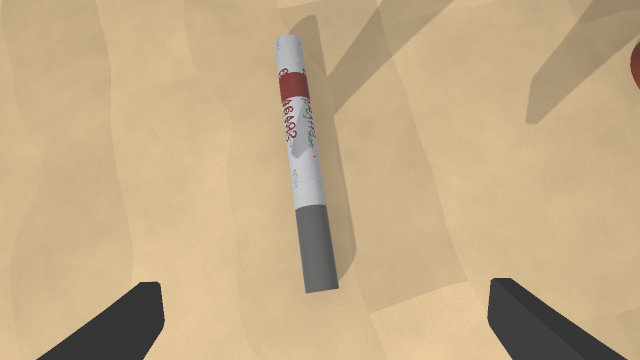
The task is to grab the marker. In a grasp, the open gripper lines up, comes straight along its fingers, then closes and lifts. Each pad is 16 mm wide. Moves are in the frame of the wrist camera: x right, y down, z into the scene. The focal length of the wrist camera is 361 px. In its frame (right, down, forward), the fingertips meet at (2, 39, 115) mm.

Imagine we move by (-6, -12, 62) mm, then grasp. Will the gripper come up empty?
No.

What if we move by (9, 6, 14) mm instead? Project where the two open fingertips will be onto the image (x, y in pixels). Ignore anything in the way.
(206, 304) and (496, 301)

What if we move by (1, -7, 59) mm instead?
(218, 247) and (434, 244)

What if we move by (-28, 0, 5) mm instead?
(86, 297) and (398, 294)

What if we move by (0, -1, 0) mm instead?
(162, 299) and (488, 295)

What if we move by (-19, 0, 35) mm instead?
(152, 273) and (402, 270)
